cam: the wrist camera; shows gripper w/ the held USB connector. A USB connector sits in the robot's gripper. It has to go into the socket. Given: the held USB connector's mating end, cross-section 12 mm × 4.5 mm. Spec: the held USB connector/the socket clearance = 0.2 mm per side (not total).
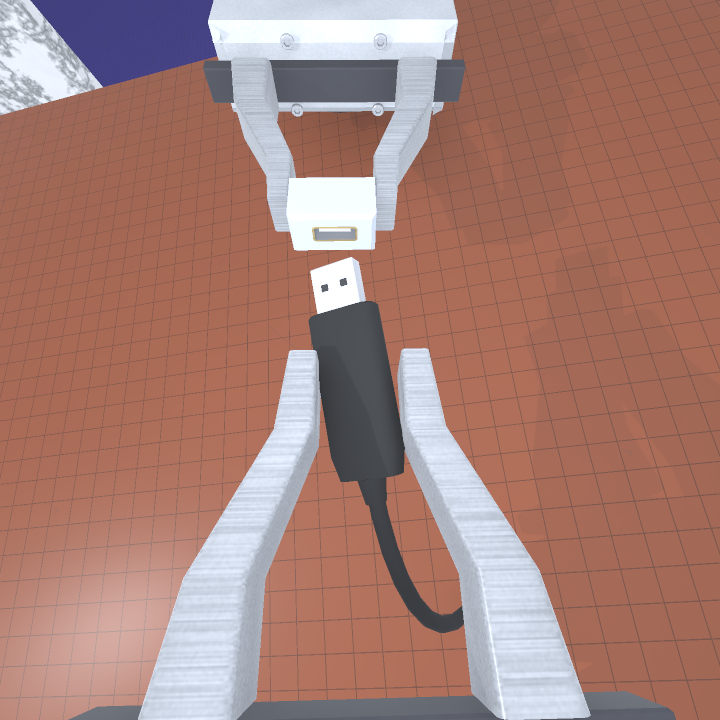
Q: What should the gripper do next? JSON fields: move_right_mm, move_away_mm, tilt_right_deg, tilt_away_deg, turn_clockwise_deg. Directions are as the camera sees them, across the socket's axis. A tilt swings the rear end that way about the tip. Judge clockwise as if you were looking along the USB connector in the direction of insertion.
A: {"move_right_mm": 0.1, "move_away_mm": 12.0, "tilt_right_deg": -10, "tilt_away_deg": -18, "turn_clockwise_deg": 25}
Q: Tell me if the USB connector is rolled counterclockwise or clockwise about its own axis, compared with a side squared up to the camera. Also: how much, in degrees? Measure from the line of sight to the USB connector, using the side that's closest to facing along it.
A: 24° counterclockwise
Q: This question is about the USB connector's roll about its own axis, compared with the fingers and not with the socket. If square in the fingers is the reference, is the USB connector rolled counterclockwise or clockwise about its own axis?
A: counterclockwise
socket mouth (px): (335, 234)
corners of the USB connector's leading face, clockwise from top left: (309, 270), (351, 256), (358, 261), (318, 274)
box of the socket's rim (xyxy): [313, 228, 355, 239]
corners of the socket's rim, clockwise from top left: (313, 228), (355, 228), (355, 239), (315, 239)
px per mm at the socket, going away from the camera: 2.3
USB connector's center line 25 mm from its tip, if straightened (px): (332, 353)
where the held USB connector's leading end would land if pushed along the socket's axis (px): (335, 203)
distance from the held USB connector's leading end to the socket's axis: 12.0 mm
